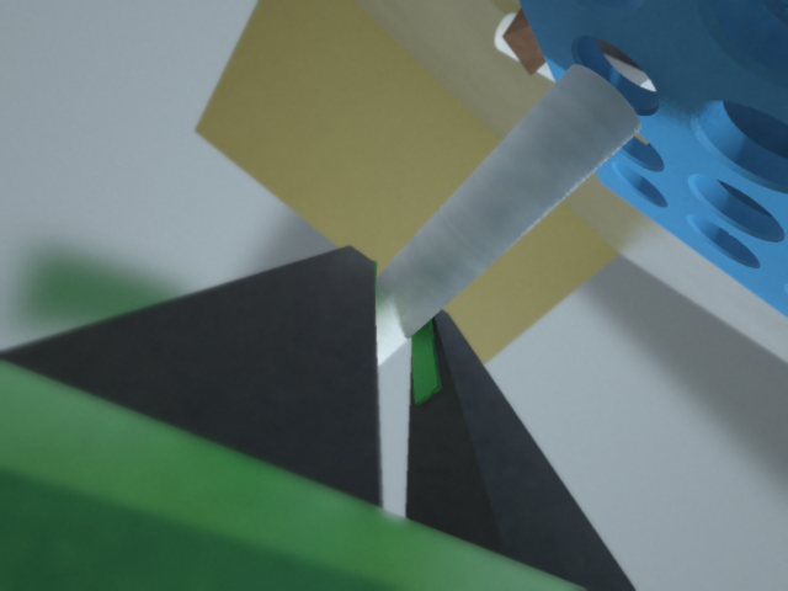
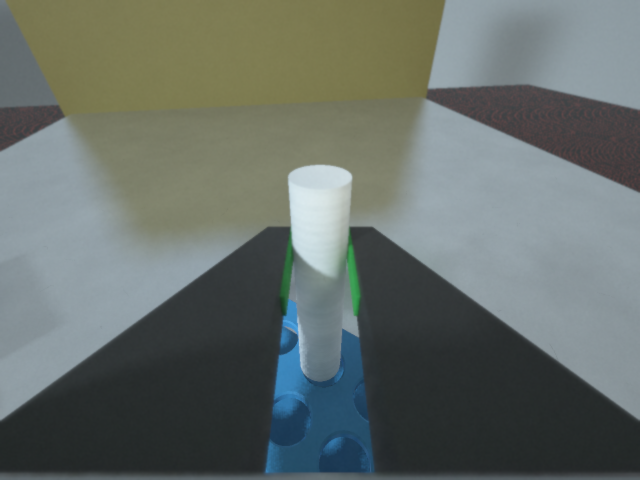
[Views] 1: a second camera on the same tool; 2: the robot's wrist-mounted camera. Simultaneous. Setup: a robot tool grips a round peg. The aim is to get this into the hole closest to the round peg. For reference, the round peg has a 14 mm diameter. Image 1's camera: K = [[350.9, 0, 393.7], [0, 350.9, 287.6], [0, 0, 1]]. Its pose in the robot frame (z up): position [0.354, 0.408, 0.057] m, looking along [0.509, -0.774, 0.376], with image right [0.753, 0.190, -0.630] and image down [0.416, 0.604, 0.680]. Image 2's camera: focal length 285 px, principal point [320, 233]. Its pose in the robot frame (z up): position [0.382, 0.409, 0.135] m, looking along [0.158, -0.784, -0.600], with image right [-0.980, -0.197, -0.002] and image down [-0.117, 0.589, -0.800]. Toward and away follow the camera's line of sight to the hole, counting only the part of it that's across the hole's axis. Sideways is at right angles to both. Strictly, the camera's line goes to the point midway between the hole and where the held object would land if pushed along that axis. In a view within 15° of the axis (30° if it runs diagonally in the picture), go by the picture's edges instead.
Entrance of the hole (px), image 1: [612, 78]
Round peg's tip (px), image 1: [604, 99]
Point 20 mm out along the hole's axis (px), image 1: [509, 185]
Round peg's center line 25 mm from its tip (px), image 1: [480, 221]
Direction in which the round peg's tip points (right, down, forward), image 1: [0.63, -0.65, -0.43]
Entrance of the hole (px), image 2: [323, 364]
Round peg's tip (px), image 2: [320, 362]
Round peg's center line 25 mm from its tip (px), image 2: [320, 314]
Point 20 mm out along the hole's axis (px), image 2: [323, 331]
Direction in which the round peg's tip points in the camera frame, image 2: [0.00, 0.83, 0.55]
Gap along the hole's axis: 2.5 mm
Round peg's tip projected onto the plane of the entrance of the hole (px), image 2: [320, 365]
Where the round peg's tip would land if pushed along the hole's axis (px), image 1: [618, 84]
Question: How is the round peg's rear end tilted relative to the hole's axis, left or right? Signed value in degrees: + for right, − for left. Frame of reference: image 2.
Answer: 0
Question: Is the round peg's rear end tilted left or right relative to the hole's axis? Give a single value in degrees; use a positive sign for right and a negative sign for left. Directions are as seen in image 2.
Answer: 0
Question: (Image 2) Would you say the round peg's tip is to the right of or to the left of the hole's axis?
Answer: Left
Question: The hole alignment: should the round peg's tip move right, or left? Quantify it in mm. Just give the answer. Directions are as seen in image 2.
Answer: 1.2 mm right
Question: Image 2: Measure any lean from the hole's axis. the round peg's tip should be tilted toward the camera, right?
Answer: no
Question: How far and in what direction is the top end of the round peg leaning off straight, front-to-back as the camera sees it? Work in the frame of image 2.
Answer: 3° away from the camera
